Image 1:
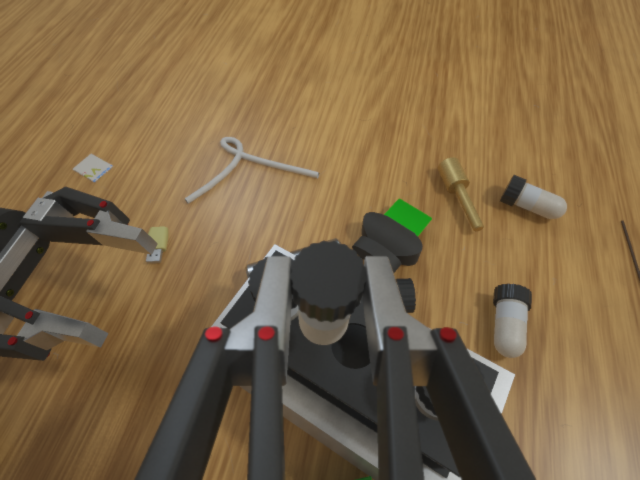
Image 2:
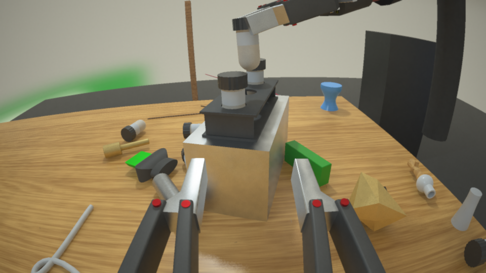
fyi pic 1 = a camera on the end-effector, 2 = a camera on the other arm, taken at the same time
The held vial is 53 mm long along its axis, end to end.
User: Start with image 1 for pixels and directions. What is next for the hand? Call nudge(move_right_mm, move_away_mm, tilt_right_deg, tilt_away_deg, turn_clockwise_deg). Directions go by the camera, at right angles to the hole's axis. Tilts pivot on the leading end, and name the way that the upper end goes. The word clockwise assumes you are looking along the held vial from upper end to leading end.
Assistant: nudge(16.0, 1.9, -3, -2, 0)
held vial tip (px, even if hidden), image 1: (322, 328)
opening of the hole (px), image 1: (354, 345)
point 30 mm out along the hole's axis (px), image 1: (357, 325)
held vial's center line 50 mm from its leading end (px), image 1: (328, 277)
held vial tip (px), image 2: (250, 70)
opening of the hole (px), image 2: (246, 91)
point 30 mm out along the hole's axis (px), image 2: (245, 65)
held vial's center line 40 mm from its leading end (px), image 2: (247, 31)
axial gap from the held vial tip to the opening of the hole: 27.5 mm
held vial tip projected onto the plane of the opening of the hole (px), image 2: (250, 95)
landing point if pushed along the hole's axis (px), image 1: (323, 345)
